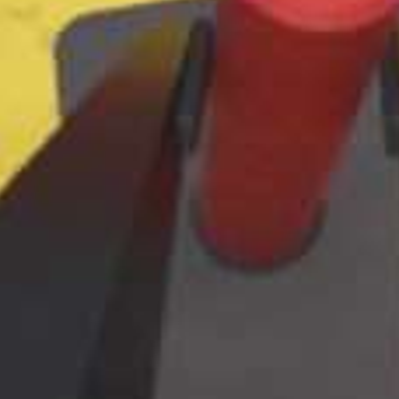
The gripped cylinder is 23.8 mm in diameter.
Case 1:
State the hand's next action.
Tilt the gripped cylinder's tail end 8 deg to the left, pivoting on its tip. Shift the gripped cylinder 2.6 mm away from the viewer. Then slide it straight in.
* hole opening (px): (257, 207)
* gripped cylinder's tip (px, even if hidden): (256, 209)
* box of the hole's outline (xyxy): [198, 151, 315, 265]
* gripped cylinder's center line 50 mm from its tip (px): (277, 123)
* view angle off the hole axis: 16 deg
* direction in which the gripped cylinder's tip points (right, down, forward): [-0.13, 0.42, 0.90]
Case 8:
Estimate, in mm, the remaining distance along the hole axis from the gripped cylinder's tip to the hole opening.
Hard to tell from this far: about 0 to 15 mm. A closer look would help.
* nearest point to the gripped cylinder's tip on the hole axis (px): (255, 197)
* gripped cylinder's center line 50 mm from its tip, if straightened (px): (238, 127)
